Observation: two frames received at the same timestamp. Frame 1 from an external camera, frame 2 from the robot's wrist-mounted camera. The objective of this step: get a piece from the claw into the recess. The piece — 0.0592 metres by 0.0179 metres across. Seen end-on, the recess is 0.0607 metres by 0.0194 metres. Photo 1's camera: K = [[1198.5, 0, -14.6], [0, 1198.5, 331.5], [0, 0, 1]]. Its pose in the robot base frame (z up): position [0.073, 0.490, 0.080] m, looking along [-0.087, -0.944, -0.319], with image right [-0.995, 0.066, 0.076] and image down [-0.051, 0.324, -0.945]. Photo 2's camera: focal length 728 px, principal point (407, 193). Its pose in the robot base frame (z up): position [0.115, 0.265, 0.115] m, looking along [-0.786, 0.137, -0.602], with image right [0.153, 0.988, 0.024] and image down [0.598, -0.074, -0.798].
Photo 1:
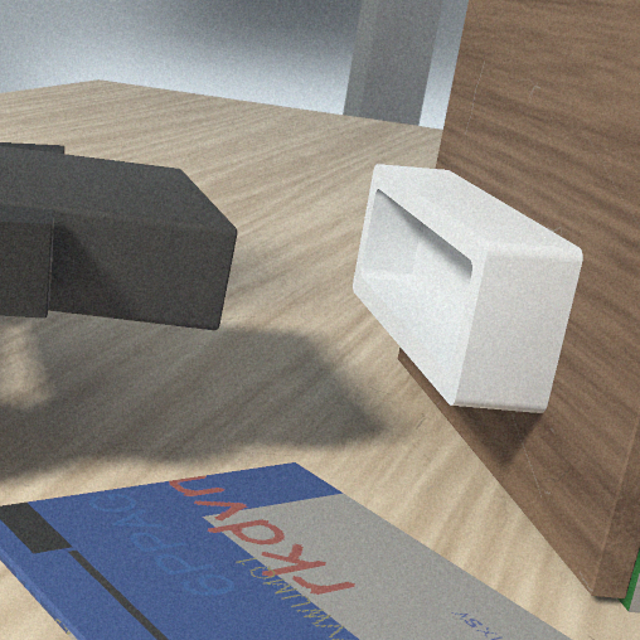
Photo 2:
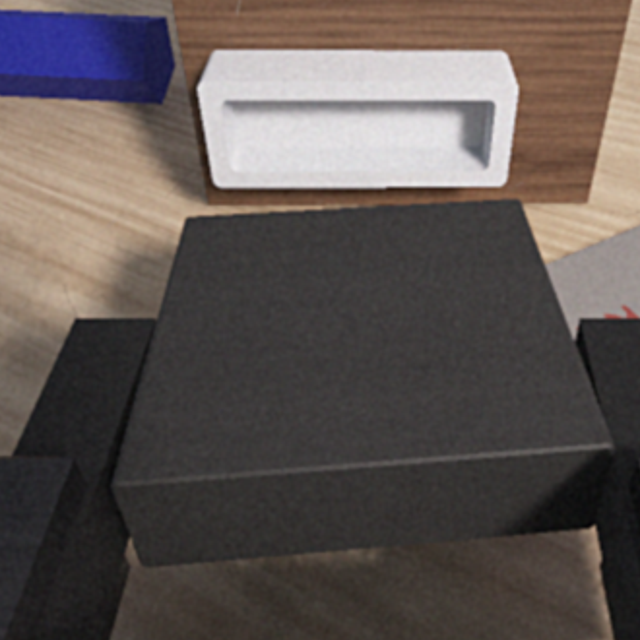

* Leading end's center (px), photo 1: (198, 241)
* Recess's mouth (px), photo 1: (409, 270)
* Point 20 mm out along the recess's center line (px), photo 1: (302, 260)
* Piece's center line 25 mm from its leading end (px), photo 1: (67, 224)
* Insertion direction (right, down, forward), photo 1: [1.00, 0.09, -0.02]
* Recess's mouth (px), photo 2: (360, 136)
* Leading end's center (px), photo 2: (357, 245)
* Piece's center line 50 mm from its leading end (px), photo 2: (370, 492)
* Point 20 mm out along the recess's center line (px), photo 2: (359, 189)
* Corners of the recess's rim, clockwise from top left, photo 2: (220, 99), (496, 99), (488, 171), (231, 172)
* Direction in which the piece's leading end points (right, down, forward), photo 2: [-0.09, -0.56, 0.82]
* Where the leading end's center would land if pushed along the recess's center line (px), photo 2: (360, 129)
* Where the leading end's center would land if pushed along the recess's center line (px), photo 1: (411, 259)

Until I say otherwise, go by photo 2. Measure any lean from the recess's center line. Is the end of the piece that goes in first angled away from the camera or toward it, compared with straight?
away

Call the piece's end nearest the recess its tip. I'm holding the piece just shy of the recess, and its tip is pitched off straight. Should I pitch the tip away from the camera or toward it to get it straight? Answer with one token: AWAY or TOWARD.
TOWARD

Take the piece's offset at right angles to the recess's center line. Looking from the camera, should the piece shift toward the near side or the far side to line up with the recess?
Far side

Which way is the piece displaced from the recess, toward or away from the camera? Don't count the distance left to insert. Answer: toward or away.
toward
